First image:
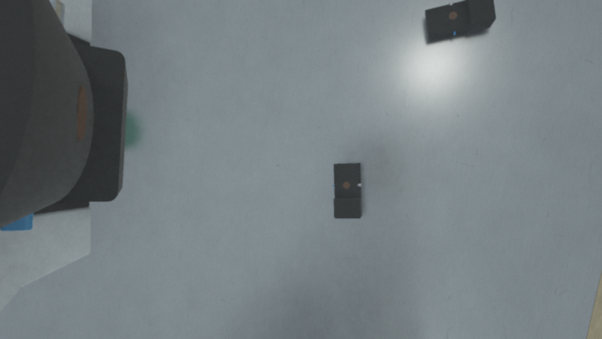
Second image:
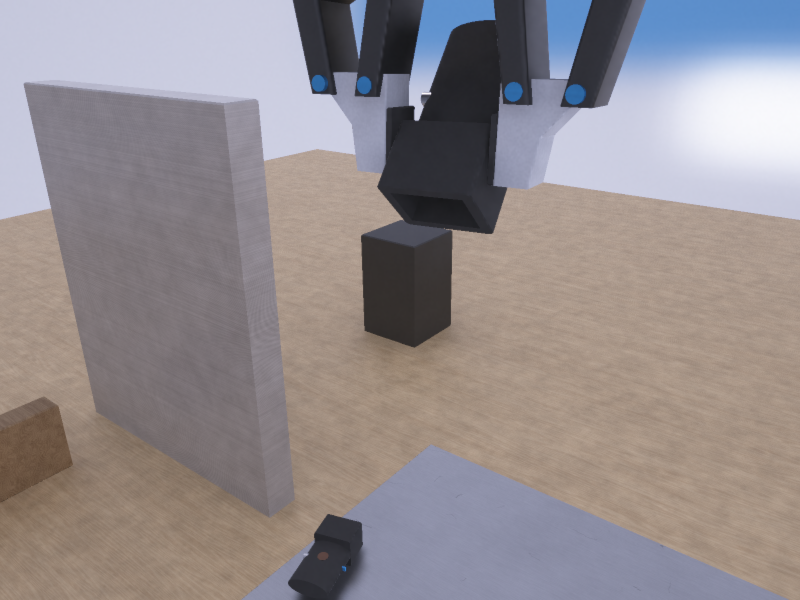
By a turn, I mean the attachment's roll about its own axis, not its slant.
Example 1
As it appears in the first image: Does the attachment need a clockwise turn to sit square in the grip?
no

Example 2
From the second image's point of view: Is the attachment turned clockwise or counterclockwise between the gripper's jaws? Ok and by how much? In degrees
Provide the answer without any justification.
2.4° counterclockwise

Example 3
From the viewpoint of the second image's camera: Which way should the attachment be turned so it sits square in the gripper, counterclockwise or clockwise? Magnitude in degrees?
2.4° clockwise

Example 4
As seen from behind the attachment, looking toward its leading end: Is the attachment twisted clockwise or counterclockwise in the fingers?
clockwise
